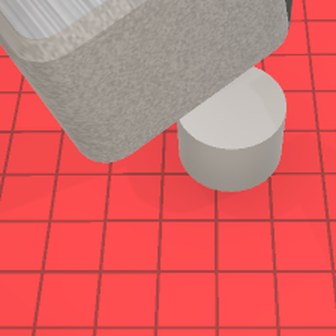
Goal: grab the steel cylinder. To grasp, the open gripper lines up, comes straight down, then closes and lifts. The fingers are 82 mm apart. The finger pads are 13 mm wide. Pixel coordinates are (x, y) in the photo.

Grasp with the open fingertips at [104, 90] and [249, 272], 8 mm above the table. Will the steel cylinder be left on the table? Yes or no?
Yes
